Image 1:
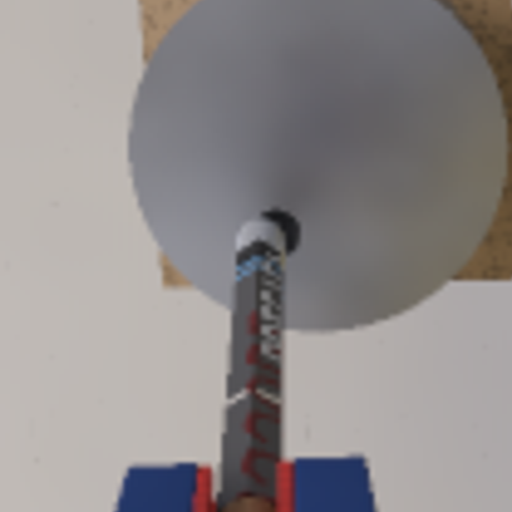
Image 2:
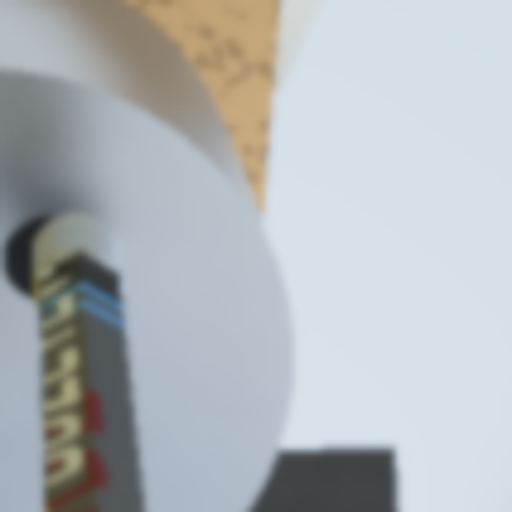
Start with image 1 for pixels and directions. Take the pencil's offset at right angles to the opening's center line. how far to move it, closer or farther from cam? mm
closer, 2 mm
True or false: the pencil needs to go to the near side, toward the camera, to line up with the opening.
True
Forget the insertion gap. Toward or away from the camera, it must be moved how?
Toward the camera
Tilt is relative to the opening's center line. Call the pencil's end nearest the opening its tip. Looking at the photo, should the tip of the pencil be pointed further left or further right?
It should be pointed further right.
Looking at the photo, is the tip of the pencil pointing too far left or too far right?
It's pointing too far left.
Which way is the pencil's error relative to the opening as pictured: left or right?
Left
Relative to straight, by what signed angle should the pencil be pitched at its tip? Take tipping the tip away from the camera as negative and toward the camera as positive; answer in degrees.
-3°
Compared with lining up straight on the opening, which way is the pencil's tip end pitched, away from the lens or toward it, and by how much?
Toward the lens, 3°
